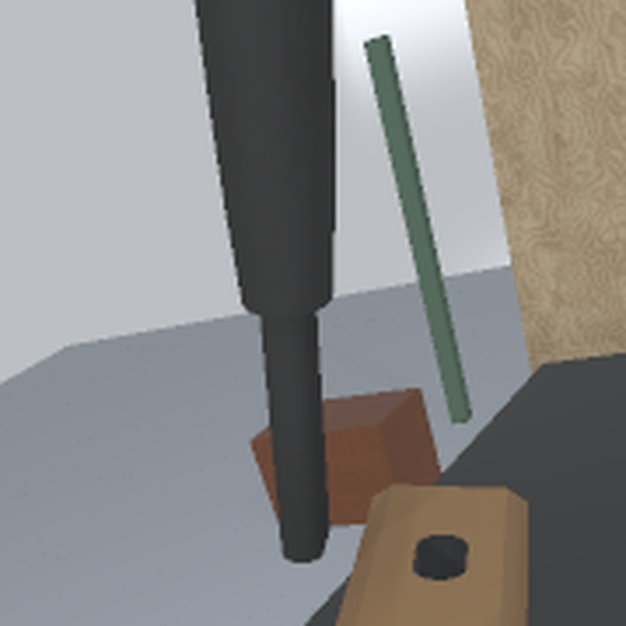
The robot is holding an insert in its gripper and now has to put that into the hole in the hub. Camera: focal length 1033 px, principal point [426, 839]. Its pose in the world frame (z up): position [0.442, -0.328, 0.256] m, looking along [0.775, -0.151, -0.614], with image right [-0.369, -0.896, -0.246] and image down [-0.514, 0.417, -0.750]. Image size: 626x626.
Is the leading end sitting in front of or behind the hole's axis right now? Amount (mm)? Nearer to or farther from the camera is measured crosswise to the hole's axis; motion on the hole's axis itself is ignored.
0.6 mm behind
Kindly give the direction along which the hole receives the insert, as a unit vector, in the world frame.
[0.12, 0.22, -0.97]
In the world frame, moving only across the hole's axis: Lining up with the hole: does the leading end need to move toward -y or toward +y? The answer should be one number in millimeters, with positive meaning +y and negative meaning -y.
-6.9
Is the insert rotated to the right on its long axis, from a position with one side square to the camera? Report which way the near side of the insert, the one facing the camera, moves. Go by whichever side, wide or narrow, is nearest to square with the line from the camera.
No
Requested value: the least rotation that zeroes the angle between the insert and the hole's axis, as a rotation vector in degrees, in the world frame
[0, 0, 0]
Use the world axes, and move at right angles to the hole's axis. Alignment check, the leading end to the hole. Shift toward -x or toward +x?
-x
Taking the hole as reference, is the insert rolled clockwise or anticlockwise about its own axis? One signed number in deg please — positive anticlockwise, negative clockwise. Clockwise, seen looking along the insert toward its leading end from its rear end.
1
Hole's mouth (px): [440, 556]
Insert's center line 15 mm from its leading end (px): [284, 250]
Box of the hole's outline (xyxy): [412, 534, 468, 580]
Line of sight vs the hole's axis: 64°
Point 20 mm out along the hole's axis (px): [446, 144]
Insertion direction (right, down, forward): [0.00, 0.76, 0.65]
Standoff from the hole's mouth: 0.7 mm
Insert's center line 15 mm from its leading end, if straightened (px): [284, 250]
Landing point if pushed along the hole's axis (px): [307, 554]
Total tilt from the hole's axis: 0°
